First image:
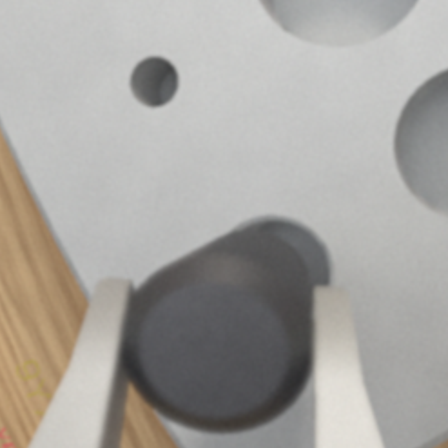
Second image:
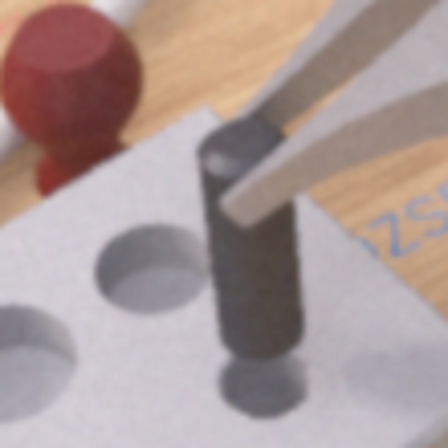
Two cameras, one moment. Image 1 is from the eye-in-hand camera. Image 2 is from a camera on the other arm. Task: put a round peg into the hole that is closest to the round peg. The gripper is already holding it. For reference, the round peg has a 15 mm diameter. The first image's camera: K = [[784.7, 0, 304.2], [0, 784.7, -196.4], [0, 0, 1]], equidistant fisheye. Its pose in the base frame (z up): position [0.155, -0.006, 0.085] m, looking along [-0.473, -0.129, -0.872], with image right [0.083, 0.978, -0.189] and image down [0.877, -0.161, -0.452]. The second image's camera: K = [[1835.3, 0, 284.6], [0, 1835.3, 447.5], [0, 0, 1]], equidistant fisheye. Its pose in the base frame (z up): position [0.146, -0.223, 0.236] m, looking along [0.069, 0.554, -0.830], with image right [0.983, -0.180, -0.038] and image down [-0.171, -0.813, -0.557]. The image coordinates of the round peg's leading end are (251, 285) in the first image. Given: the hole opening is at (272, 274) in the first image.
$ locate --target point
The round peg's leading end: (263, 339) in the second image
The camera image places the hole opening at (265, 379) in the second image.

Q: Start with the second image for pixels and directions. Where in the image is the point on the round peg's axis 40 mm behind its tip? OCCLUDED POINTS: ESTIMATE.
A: (244, 150)

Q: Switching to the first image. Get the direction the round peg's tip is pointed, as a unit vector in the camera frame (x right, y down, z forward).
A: [0.00, 0.47, 0.88]

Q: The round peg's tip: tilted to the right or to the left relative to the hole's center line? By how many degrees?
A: left, 11°

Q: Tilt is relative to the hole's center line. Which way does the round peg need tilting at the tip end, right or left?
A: Right

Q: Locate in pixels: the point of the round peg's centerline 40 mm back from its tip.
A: (216, 345)

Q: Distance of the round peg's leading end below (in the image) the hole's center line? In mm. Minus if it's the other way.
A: 0

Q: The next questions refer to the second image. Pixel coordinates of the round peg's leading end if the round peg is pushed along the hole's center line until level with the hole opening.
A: (266, 379)

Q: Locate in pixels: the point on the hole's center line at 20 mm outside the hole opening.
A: (260, 309)

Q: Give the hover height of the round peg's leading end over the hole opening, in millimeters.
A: 12 mm

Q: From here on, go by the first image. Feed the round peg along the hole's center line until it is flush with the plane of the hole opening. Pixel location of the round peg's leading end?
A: (272, 275)

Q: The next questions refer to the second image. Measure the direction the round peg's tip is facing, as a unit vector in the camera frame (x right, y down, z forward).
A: [0.07, 0.70, 0.71]

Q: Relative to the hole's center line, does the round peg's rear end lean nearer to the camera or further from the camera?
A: further
